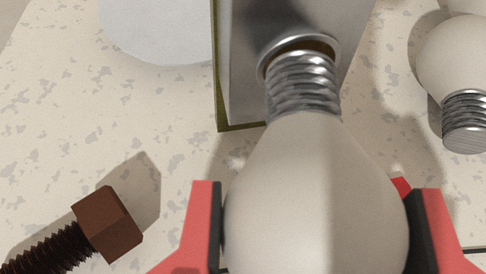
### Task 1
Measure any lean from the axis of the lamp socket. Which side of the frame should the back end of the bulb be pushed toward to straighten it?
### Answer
Right

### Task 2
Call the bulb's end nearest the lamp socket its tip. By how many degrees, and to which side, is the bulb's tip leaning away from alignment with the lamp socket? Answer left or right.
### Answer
11 degrees, right

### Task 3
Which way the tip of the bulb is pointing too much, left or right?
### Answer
It points too much to the right.
